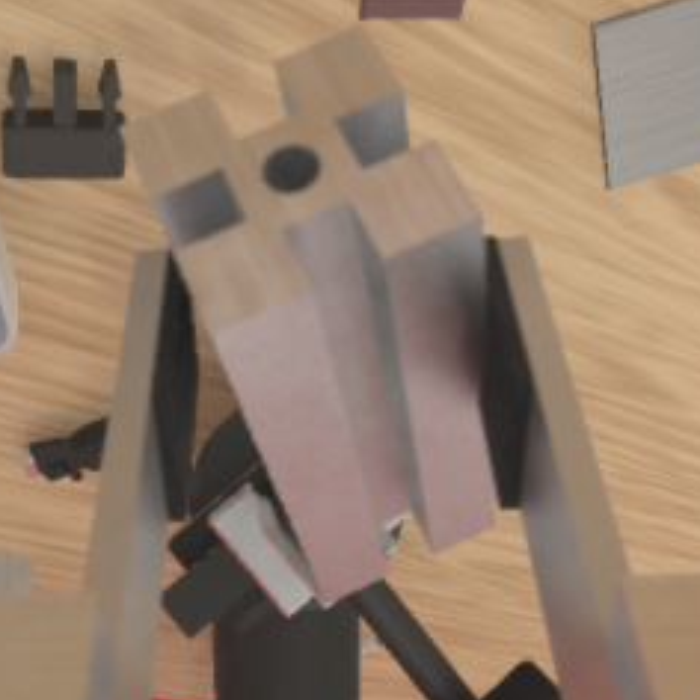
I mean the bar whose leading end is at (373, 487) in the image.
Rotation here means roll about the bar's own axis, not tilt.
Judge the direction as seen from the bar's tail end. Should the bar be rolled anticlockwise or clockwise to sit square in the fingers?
Clockwise
